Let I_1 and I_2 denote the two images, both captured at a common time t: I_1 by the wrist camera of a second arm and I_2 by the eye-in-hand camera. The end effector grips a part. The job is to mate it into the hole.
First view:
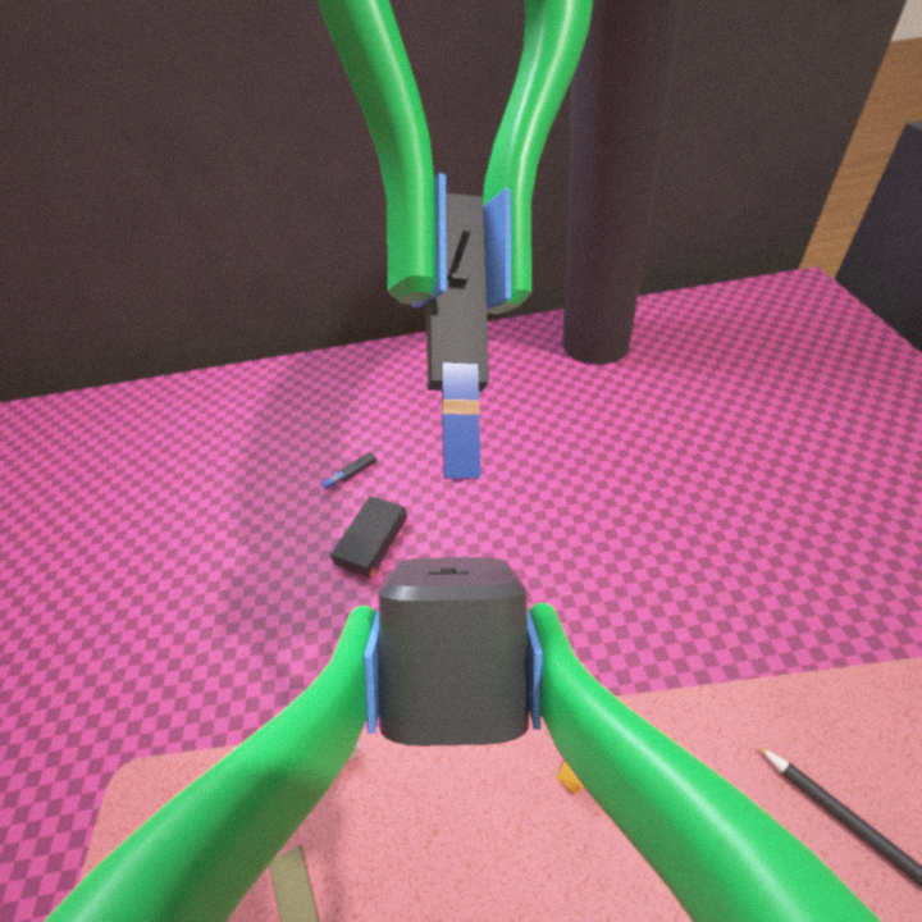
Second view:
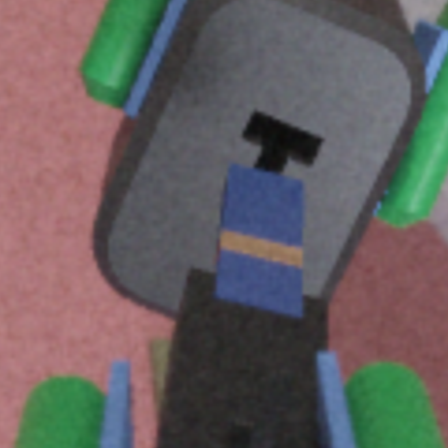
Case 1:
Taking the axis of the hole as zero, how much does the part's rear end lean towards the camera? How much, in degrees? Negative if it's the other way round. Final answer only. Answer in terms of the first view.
-8
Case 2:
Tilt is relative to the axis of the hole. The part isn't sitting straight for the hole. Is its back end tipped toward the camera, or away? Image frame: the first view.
Away
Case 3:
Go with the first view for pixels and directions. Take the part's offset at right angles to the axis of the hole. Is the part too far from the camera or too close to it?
Too close to the camera, by 1.1 mm.
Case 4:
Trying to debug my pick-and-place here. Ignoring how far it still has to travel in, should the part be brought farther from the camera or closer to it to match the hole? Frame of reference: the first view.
Farther
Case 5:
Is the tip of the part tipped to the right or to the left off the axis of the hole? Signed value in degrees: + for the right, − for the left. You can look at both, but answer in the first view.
1
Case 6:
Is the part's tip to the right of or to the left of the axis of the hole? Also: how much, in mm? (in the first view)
right, 2.2 mm
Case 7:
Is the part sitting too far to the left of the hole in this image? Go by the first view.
No
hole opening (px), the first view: [448, 571]
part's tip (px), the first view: [459, 480]
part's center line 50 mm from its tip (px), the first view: [453, 208]
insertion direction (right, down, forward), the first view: [0.01, 1.00, -0.03]
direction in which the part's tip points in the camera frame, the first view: [0.02, 0.98, -0.17]
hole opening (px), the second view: [273, 157]
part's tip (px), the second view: [258, 202]
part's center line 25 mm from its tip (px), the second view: [243, 393]
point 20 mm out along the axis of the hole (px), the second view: [279, 248]
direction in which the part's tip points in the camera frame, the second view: [0.06, -0.35, 0.93]
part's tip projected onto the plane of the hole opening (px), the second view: [256, 137]
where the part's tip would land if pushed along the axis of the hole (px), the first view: [461, 572]
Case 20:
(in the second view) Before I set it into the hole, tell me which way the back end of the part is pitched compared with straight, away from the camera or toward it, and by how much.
Away from the camera by 7°
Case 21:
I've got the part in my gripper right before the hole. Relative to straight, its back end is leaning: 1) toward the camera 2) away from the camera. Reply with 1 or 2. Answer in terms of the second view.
2
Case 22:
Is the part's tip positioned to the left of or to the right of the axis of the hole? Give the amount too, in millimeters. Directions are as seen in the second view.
left, 1.5 mm
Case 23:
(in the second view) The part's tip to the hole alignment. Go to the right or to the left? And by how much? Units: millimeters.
right, 1.5 mm
